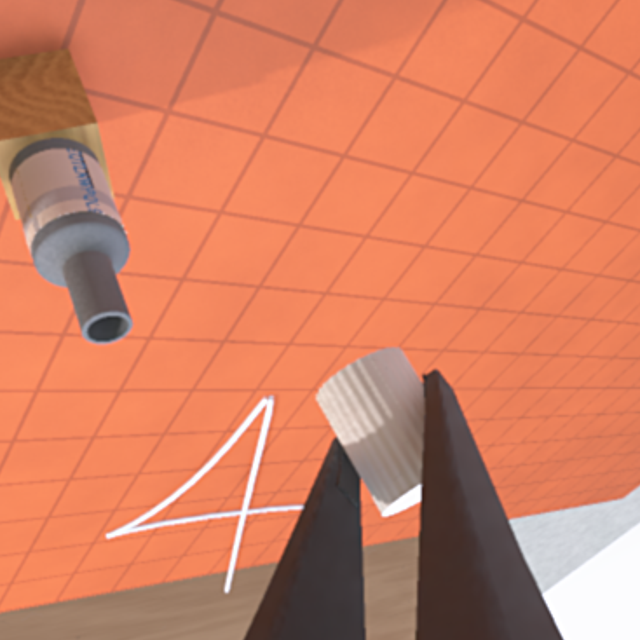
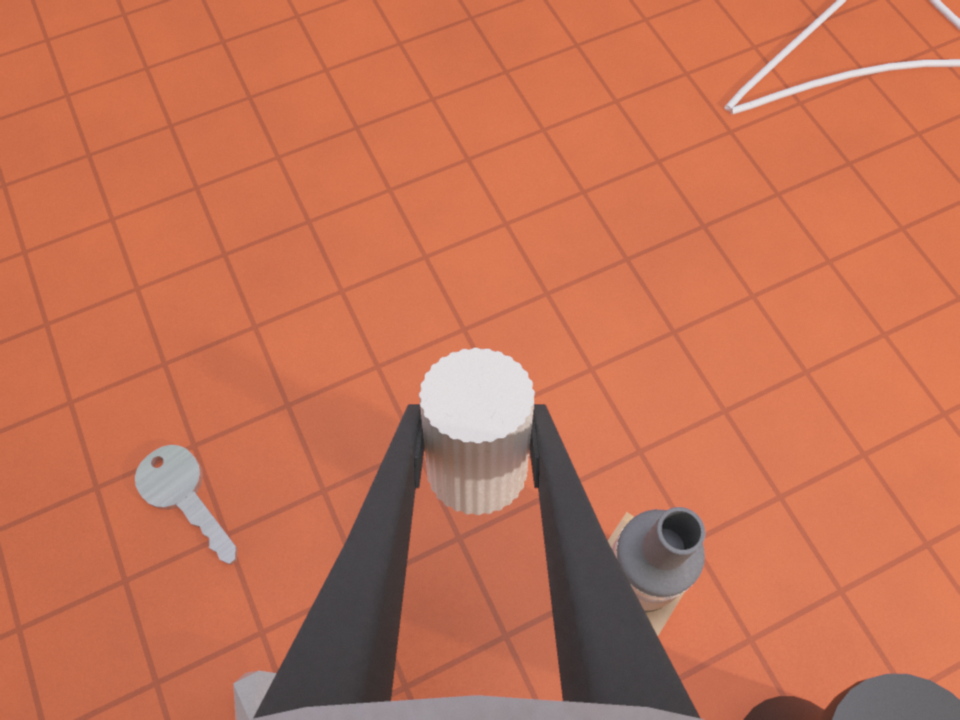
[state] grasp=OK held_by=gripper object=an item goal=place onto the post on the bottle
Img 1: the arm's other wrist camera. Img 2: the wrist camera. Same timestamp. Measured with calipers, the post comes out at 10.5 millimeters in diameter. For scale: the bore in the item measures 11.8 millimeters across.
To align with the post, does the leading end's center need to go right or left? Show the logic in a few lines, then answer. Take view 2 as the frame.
Leading end at (476, 469), post at (681, 530)
Gap along the axis ≈ 44.3 mm
Pushed straight on, it lands at (477, 530)
Its miss has a component of 204.1 px left
Scale that way ≈ 4.59 px/mm
Offset = 204.1 / 4.59 = 44.5 mm
So: right
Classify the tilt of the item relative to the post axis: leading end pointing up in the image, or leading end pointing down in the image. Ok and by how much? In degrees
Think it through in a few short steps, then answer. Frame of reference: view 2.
Leading end at (476, 469)
20 mm back along its center line: (476, 404)
If it were straight, that would be at (476, 429)
The difference has a component of 26.3 px up in the image
At about 6.24 px/mm, that's 26.3 / 6.24 = 4.2 mm
Its back end leans asin(4.2 / 20) = 12° that way, so its leading end points down in the image
So: down, 12 degrees
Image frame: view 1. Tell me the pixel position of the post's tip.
(107, 328)
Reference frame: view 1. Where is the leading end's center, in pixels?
(359, 375)
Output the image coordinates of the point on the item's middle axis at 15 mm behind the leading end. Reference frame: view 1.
(403, 448)
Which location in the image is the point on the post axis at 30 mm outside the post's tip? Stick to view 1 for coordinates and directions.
(147, 446)
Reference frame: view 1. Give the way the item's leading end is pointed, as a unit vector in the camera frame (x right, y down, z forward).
[-0.50, -0.82, 0.28]
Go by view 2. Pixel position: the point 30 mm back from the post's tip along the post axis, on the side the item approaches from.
(716, 492)
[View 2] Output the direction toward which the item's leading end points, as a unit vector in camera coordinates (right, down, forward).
[0.00, 0.60, 0.80]
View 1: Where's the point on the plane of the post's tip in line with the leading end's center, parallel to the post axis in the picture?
(270, 201)
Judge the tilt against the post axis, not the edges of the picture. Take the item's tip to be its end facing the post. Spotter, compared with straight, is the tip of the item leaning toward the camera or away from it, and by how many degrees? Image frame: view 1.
Toward the camera, 11°
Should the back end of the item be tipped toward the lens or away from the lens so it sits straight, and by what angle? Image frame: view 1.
Toward the lens, 11°
